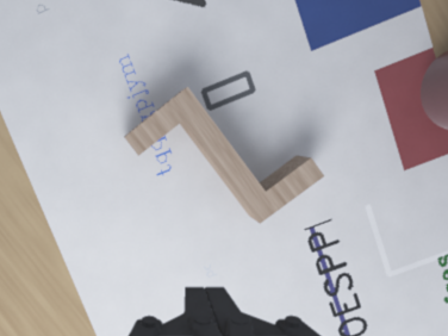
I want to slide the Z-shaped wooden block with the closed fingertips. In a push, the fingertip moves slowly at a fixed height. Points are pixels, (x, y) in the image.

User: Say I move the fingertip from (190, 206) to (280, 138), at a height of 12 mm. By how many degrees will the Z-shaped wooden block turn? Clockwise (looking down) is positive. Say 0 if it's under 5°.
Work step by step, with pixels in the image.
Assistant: In the image, it goes mostly right.
The center of mass is at (220, 155).
The push's line passes below the center of mass.
Pushing right, below the center of mass, turns it counterclockwise.
Answer: -45
